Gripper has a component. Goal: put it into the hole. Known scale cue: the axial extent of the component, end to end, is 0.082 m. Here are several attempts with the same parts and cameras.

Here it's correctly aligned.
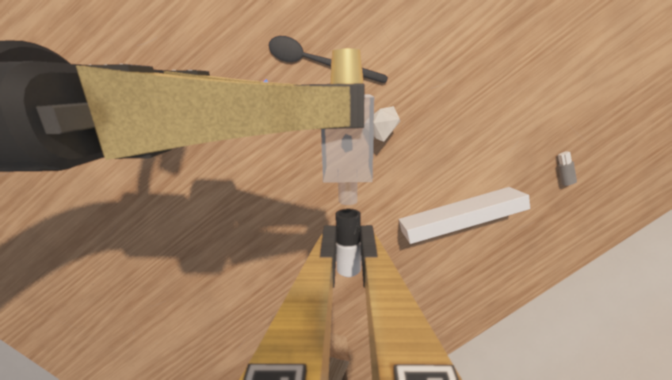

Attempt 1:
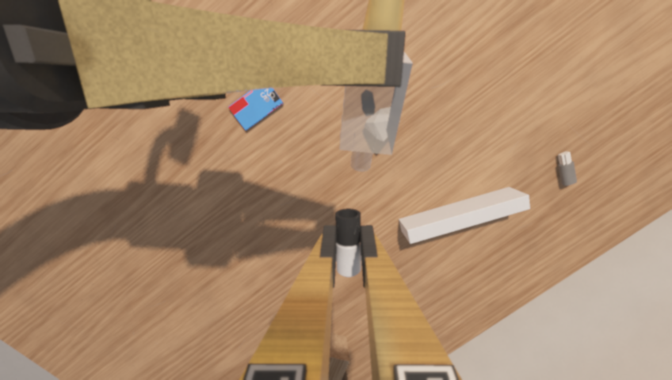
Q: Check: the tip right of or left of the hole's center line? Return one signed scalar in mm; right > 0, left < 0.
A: 7

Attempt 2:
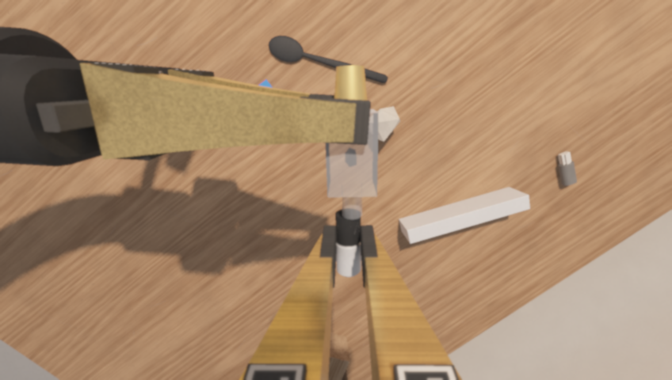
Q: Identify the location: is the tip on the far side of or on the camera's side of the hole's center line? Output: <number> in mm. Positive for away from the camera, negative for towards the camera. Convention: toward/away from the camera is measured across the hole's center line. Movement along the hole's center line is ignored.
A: -4
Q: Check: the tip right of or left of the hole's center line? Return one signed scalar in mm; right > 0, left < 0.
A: 2

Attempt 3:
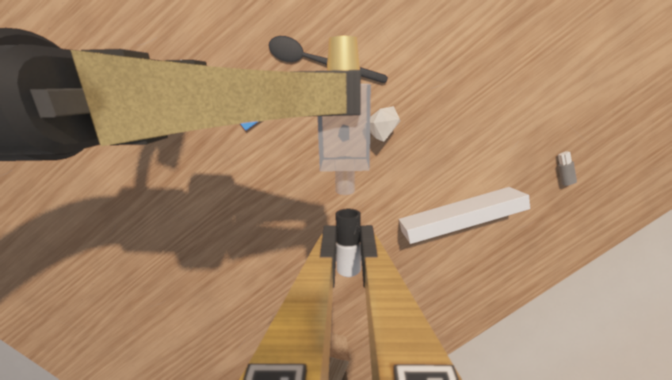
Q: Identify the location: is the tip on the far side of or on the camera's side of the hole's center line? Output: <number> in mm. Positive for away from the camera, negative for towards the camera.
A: 2
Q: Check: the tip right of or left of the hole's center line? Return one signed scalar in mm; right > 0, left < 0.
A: -2

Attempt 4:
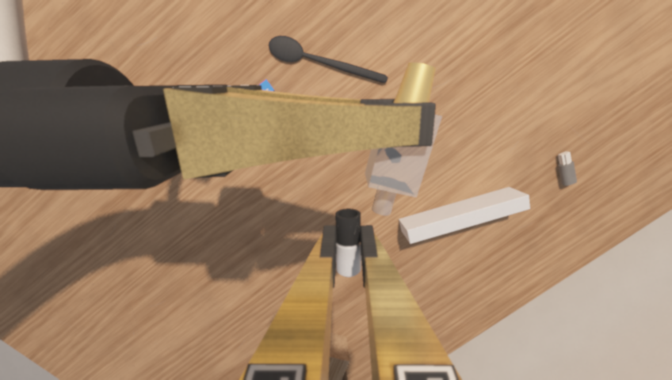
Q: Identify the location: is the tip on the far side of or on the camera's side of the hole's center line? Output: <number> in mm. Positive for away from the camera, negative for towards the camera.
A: -2
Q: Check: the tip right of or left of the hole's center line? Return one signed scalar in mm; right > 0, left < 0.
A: 19

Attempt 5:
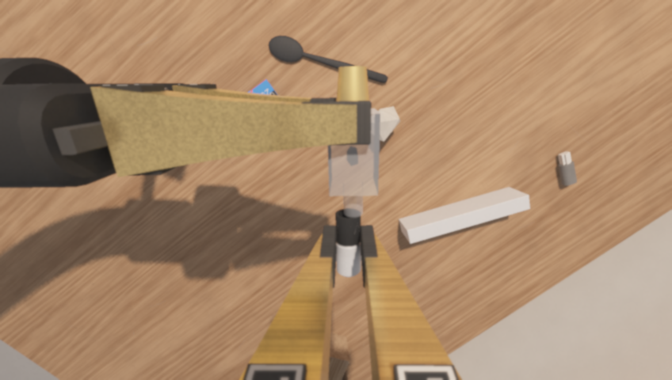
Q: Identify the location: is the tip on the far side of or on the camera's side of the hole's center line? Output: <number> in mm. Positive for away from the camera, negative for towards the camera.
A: 0
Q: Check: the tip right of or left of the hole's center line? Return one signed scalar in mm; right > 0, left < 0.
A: 3

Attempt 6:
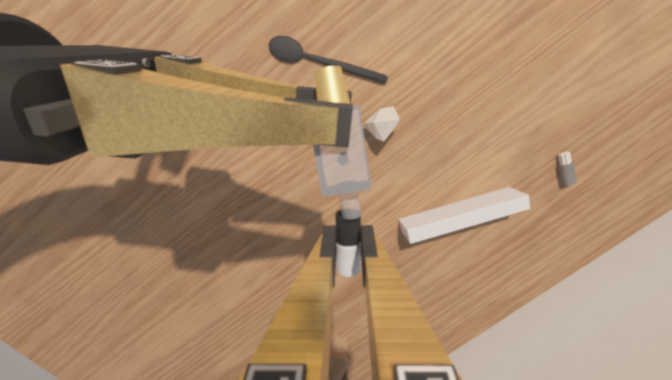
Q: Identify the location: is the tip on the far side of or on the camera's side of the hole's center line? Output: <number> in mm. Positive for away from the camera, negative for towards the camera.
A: -7
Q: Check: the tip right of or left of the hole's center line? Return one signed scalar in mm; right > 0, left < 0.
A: 2

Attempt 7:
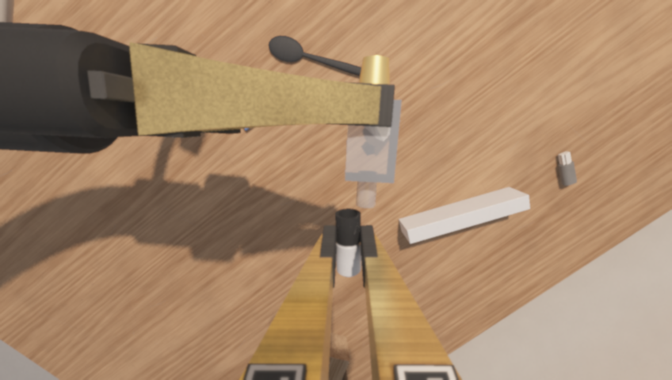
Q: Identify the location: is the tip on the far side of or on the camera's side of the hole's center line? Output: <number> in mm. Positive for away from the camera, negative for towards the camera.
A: 0
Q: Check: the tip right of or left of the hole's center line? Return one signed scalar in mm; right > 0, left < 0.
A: 10
